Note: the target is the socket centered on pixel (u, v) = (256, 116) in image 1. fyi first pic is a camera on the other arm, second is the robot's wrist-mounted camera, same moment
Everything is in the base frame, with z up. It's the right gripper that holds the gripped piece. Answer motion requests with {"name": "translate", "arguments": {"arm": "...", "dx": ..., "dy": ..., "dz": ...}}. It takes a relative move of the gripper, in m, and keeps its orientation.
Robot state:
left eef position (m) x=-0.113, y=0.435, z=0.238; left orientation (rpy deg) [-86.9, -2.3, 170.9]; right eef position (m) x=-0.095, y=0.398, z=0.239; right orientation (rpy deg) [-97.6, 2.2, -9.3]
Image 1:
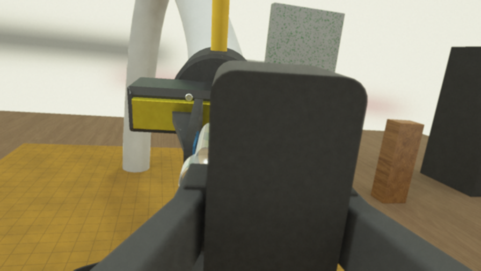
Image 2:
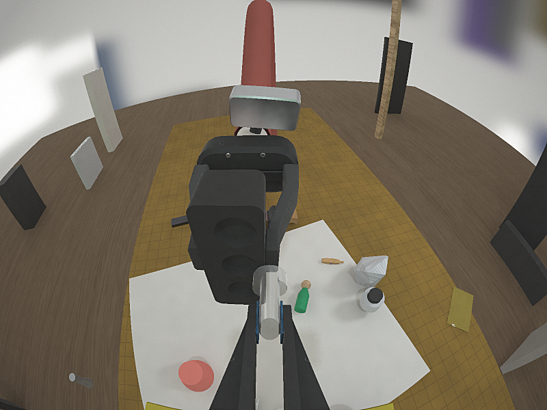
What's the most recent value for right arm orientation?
[-97.6, 2.2, -9.3]
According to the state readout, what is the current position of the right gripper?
x=-0.095, y=0.398, z=0.239
